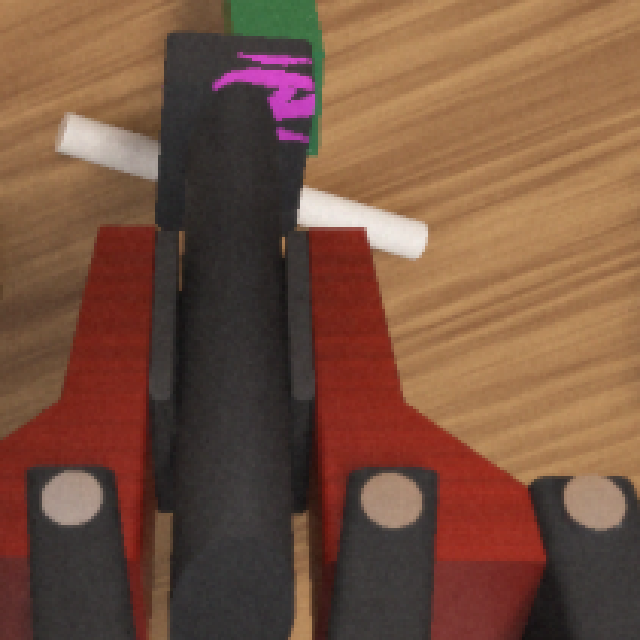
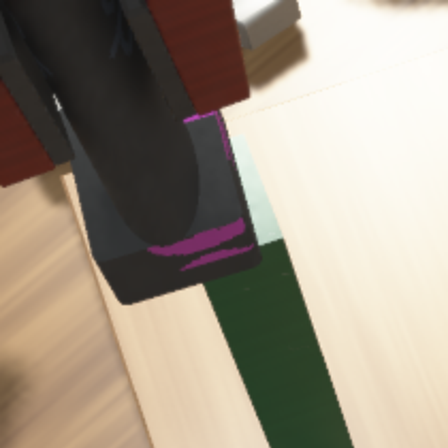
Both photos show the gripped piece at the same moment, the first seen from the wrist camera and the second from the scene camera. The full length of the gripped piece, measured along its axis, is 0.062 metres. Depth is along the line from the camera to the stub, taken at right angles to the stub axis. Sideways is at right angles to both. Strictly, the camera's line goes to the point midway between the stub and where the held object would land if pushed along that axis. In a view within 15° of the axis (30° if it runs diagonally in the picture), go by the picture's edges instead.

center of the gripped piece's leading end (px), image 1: (232, 109)
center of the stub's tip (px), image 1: (277, 106)
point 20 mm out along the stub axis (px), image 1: (291, 230)
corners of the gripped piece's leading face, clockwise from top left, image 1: (166, 28), (313, 38), (292, 184), (157, 175)
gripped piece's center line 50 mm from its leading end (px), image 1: (231, 487)
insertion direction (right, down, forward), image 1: [-0.03, -0.62, 0.78]
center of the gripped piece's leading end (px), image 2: (173, 209)
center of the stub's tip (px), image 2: (220, 199)
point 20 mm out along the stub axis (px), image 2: (175, 79)
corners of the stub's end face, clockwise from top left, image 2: (157, 162), (243, 133), (283, 237), (195, 267)
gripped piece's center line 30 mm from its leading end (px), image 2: (83, 29)
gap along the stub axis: 0.6 mm
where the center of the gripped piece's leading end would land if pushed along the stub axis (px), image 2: (174, 213)
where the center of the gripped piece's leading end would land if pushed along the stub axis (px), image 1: (232, 106)
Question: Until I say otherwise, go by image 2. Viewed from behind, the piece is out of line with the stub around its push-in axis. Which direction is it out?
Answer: Clockwise
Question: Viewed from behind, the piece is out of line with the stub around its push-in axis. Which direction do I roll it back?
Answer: Counterclockwise
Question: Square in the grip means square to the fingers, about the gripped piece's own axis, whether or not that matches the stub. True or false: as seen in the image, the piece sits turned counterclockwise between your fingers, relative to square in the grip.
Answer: False
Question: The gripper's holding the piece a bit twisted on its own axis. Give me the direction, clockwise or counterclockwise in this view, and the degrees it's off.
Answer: Clockwise, 5°
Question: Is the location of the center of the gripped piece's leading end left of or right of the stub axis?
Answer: left
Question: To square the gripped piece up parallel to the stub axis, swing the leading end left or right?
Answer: left
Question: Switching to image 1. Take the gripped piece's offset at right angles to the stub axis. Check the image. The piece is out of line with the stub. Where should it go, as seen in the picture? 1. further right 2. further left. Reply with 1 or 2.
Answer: 1
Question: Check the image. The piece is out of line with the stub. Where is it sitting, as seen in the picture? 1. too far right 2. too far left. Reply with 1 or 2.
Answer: 2
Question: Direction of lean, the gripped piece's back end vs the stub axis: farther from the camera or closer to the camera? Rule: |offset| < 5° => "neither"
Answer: neither
